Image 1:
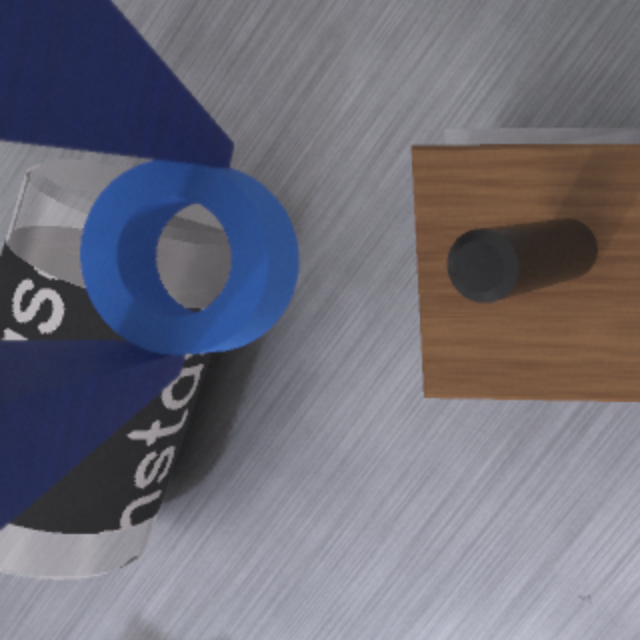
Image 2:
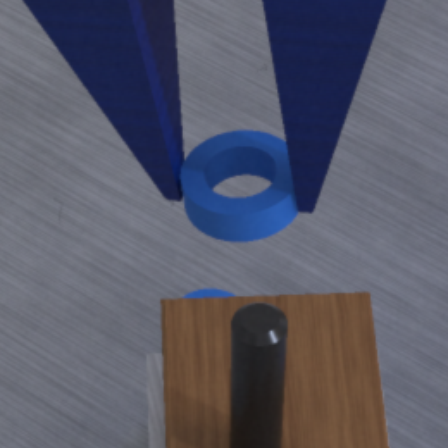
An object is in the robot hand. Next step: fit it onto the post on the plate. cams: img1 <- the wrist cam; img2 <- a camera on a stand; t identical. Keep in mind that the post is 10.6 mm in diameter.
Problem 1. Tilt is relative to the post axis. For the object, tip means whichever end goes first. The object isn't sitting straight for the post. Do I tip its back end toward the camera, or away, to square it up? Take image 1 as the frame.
Away

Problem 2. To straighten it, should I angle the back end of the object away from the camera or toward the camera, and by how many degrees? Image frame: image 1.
Away from the camera, 3.3 degrees

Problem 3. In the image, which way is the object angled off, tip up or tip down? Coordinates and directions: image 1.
Tip down

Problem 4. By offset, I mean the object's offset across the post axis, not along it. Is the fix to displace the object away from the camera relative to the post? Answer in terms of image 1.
No

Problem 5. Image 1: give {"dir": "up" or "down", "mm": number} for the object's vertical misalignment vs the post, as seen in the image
{"dir": "up", "mm": 5.9}

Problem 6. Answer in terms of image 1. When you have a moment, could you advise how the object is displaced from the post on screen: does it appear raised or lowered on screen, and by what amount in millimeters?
Raised, 5.9 mm
